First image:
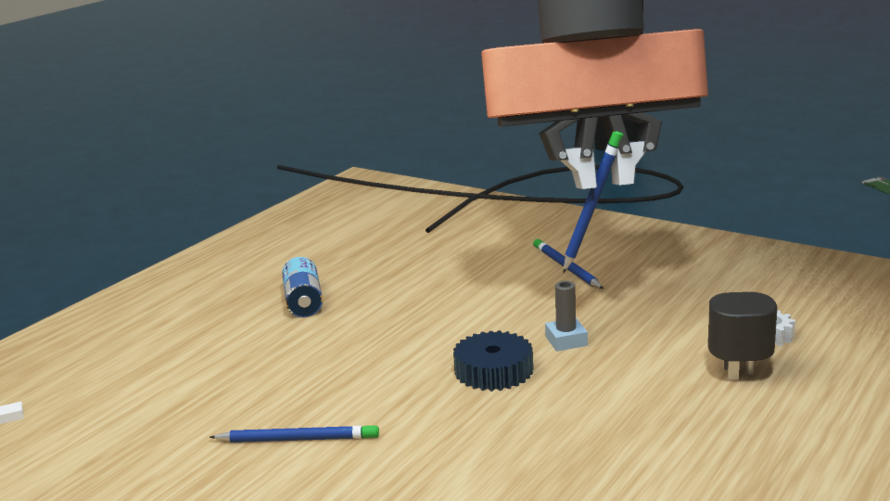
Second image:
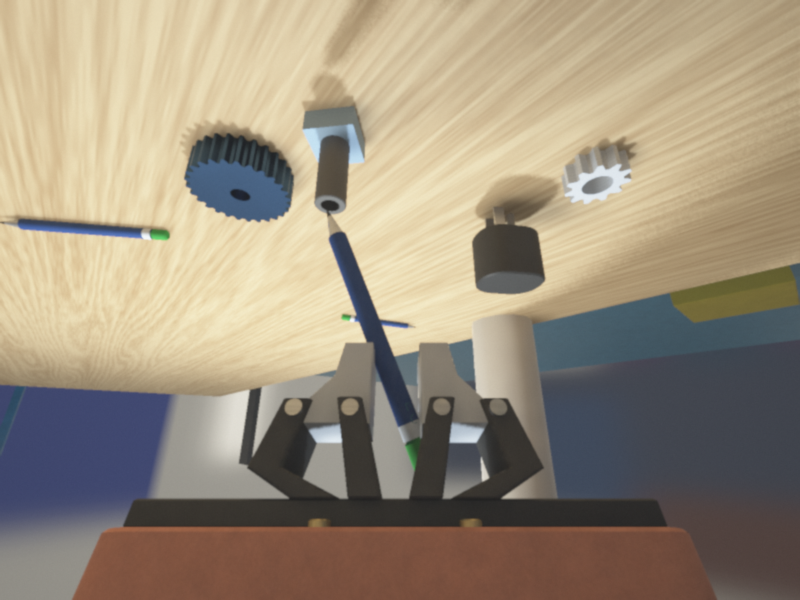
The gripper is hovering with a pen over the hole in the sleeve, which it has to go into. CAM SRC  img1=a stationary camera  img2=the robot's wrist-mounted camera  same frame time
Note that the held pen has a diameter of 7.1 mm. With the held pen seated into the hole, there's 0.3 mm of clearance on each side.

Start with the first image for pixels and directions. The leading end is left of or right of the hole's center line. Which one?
left
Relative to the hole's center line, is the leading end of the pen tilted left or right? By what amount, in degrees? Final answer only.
left, 21 degrees
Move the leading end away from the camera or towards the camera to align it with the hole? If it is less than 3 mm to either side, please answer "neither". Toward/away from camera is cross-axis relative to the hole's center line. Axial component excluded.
towards
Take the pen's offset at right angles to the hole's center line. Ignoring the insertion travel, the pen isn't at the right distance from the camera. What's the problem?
It's too far from the camera.
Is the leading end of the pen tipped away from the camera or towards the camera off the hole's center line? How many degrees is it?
towards, 4 degrees
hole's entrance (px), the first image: (565, 284)
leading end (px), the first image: (563, 272)
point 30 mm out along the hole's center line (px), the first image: (564, 241)
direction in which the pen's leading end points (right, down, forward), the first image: [-0.31, 0.88, 0.35]
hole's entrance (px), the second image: (330, 205)
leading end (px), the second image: (327, 210)
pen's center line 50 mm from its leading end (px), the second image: (371, 326)
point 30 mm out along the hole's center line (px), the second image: (324, 272)
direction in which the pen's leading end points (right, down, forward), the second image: [-0.37, -0.87, 0.31]
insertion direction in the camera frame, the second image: [0.00, -0.94, 0.35]
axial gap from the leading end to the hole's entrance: 0.6 cm
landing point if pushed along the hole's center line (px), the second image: (328, 198)
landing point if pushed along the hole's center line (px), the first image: (563, 281)
